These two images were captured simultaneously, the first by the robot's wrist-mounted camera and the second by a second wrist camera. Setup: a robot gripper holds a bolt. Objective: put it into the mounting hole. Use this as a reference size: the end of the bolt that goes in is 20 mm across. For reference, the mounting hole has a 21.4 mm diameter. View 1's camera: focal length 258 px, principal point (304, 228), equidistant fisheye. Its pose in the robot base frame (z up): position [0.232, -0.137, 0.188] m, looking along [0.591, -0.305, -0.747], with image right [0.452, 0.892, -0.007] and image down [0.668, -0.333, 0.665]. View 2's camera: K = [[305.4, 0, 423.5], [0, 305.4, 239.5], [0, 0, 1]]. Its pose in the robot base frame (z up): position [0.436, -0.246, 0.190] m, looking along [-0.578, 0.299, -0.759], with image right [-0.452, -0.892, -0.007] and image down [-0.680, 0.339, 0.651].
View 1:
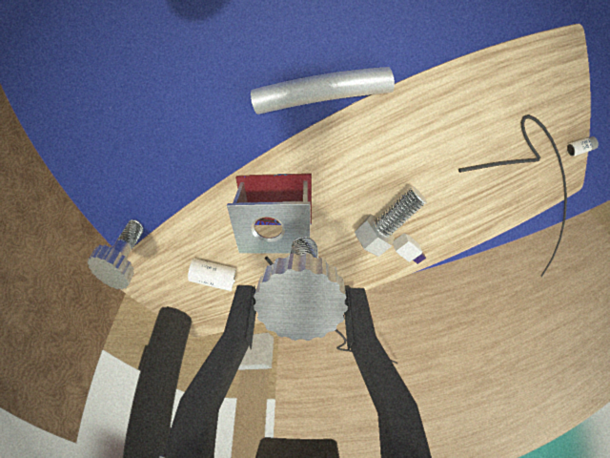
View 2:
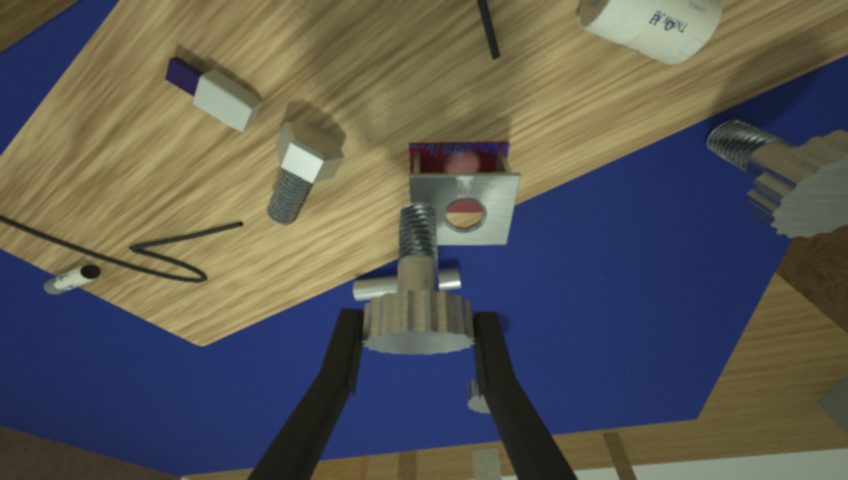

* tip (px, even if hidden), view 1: (304, 248)
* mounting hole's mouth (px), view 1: (267, 229)
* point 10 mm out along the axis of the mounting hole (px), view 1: (266, 239)
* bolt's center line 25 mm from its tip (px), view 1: (303, 265)
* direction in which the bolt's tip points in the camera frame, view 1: [0.03, -0.38, 0.92]
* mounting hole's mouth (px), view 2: (465, 216)
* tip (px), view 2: (417, 212)
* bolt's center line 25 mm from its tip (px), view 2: (418, 253)
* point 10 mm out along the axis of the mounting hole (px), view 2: (466, 226)
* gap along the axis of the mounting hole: 9.6 mm
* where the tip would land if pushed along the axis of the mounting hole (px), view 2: (418, 202)
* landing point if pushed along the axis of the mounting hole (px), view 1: (304, 239)
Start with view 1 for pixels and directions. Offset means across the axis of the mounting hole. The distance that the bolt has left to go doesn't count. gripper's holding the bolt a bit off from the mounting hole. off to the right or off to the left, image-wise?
to the right
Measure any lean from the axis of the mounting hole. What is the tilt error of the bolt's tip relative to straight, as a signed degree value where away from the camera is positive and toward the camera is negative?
+19°
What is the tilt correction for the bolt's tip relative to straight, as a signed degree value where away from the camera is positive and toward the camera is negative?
-19°
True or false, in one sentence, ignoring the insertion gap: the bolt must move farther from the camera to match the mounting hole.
False, it must not move farther from the camera.
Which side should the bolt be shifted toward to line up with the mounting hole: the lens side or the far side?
the lens side
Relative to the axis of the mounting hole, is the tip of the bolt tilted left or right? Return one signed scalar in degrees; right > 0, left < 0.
+3
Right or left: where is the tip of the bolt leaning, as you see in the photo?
right
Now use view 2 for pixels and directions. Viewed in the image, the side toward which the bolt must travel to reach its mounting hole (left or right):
Right
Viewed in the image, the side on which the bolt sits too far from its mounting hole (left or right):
Left
